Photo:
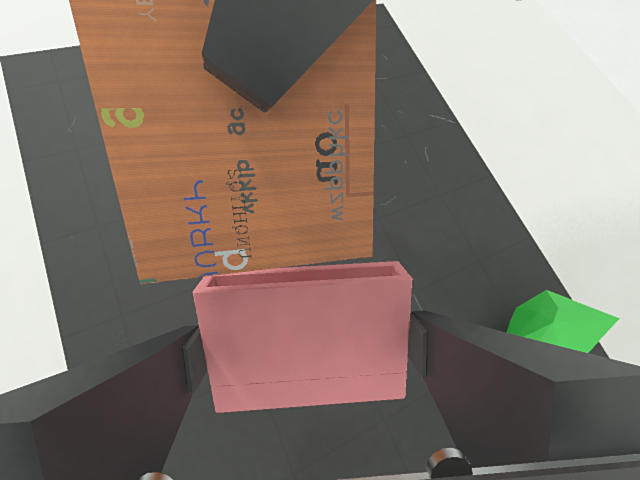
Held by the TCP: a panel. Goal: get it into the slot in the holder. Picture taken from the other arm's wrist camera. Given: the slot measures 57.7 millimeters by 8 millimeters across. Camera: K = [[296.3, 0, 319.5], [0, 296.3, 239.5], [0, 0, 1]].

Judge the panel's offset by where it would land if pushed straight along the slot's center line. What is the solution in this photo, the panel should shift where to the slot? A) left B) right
B

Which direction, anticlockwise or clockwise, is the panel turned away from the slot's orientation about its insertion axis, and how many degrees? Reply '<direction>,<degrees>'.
anticlockwise,9

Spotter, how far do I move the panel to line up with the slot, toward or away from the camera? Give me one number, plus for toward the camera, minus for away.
-11.7 mm

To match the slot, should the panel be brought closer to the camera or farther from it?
Farther

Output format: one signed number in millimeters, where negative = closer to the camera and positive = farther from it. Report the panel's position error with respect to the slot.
-11.7

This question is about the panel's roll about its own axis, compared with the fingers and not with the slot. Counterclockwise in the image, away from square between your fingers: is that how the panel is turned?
No

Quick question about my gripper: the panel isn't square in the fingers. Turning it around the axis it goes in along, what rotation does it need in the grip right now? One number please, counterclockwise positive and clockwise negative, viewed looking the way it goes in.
5°

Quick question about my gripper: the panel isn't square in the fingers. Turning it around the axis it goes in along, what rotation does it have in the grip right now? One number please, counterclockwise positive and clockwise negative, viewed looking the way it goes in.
-5°
